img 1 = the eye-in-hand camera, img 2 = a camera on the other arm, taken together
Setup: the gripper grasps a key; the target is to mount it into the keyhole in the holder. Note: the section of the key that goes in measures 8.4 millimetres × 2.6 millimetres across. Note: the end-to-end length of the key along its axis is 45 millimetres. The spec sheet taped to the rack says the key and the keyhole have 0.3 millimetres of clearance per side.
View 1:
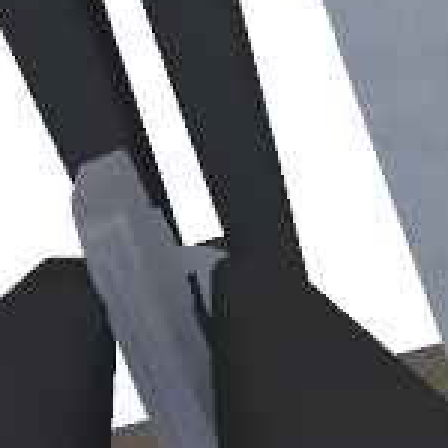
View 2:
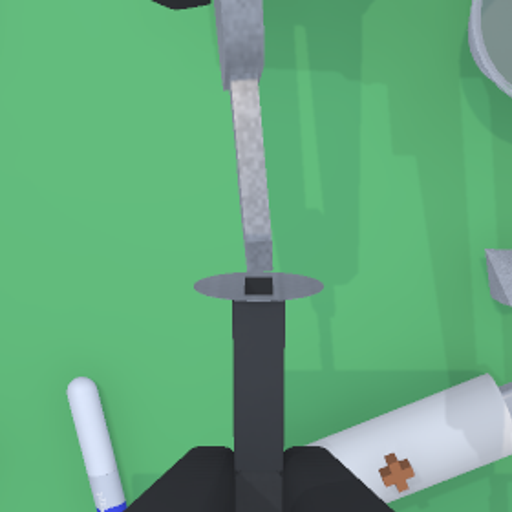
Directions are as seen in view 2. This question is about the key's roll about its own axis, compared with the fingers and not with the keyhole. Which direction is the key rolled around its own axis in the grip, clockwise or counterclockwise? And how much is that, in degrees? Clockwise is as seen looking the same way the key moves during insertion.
21 deg counterclockwise
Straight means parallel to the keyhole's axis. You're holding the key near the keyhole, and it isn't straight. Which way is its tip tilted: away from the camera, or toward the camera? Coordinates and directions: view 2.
toward
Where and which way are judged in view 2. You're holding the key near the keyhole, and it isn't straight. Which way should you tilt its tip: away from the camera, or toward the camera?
away
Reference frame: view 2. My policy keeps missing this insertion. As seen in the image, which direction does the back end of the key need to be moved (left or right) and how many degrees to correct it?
Right, 5 degrees
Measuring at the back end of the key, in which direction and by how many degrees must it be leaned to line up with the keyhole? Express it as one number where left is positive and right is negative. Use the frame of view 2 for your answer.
-5°
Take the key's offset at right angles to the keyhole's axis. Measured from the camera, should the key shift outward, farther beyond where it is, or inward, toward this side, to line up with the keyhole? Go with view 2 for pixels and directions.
Outward
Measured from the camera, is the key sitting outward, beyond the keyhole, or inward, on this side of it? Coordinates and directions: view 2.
Inward
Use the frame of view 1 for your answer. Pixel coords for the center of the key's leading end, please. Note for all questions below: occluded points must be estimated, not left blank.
(163, 246)
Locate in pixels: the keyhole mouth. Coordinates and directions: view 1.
(193, 321)
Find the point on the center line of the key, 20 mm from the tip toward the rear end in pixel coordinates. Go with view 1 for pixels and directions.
(163, 297)
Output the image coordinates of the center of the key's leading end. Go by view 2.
(259, 270)
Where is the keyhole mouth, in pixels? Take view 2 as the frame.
(258, 285)
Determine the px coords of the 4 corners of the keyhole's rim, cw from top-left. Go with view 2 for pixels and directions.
(245, 277), (272, 277), (273, 295), (244, 295)
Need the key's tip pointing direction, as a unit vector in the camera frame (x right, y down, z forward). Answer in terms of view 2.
[0.09, 0.98, 0.19]
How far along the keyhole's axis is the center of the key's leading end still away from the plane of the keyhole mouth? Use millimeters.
3.3 mm
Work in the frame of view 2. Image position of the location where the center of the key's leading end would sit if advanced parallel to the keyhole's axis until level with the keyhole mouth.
(259, 302)
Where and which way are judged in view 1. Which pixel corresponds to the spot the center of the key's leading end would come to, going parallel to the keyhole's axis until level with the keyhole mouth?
(167, 244)
